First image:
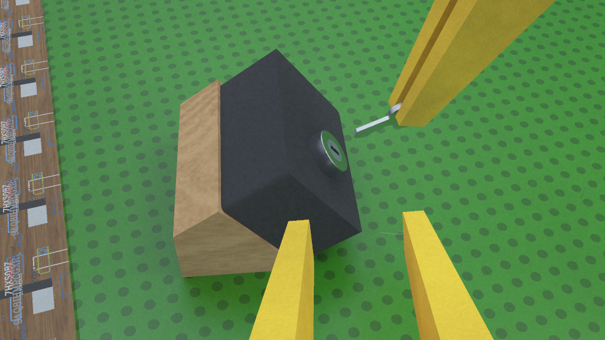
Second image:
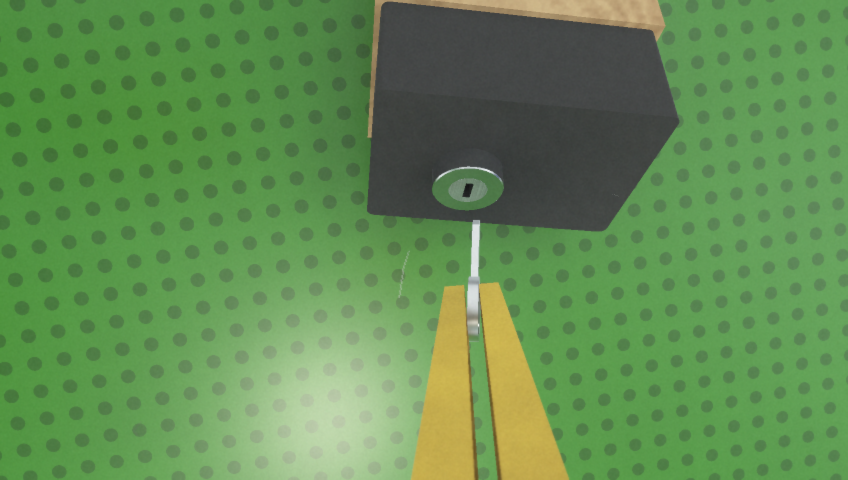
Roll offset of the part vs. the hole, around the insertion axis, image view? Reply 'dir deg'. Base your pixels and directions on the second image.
ccw 13
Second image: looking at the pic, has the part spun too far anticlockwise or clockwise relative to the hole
anticlockwise
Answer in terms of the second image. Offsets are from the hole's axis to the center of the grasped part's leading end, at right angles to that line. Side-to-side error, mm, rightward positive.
3 mm
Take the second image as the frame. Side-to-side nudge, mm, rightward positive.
-3 mm
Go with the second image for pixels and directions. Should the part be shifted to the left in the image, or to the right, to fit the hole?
It should be shifted to the left.
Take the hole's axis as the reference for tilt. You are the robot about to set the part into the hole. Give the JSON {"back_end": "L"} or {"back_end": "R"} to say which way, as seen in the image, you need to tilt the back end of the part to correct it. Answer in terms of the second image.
{"back_end": "R"}
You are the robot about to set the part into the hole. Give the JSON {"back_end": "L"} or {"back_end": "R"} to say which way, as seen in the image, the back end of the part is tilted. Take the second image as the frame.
{"back_end": "L"}
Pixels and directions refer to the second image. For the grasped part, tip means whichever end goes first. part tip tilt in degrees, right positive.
3
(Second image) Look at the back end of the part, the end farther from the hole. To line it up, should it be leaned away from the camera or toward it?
Toward it
